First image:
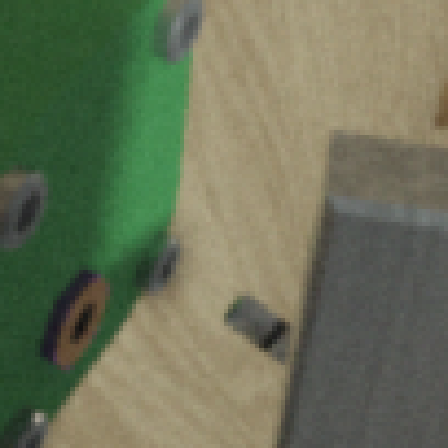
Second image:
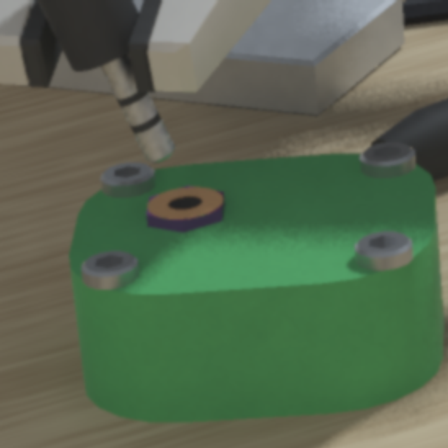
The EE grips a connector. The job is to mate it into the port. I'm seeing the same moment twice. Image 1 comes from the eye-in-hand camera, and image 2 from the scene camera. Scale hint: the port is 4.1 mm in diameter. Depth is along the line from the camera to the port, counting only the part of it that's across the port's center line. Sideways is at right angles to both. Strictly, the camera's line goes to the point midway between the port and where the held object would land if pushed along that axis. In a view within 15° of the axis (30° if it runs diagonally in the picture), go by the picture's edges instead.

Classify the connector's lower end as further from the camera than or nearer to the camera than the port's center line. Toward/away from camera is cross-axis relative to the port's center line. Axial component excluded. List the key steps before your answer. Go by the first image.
The first image: tip at [231, 304], port at [82, 322]
The second image: tip at [162, 157], port at [185, 203]
Let g be the gap along the axis, d the offset away from the first image's camera, and s the offset downward in the first image
s ≈ -7.1 mm
In the first image it looks 11.5 mm out along the axis: 0.95 g + 0.31 d + 0.01 s = 11.5
In the second image it looks -1.9 mm across the axis (right is positive): -0.86 d - 0.51 s = -1.9
Solving: g = 10.1 mm, d = 6.4 mm
Final answer: further
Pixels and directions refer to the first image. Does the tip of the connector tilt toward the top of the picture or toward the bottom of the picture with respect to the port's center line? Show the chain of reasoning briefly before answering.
Tip at [231, 304]
10 mm back along its center line: [320, 369]
If it were straight, that would be at [331, 348]
The difference has a component of 24.0 px toward the bottom of the picture
At about 10.93 px/mm, that's 24.0 / 10.93 = 2.2 mm
Its rear end leans asin(2.2 / 10) = 13° that way, so its tip points toward the top of the picture
Final answer: up
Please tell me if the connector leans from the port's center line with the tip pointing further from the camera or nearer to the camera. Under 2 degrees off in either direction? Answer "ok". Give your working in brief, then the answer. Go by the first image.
If it were straight, the connector would be seen about 77° from end-on
It's seen about 91° from end-on
Its rear end leans 91 - 77 = 14° further from the camera, so its tip points nearer to the camera
Final answer: nearer
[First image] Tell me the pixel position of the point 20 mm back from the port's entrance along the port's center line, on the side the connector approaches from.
[286, 416]
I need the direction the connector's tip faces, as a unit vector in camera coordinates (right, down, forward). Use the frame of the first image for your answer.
[-0.80, -0.60, 0.05]
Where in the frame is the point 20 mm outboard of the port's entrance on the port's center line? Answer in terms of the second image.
[168, 41]
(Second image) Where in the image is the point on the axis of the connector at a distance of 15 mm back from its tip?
[105, 42]
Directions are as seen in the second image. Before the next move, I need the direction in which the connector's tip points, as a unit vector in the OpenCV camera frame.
[0.46, 0.81, 0.37]
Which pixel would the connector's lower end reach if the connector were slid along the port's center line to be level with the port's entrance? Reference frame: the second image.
[171, 238]
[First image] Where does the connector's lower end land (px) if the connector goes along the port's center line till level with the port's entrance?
[135, 261]
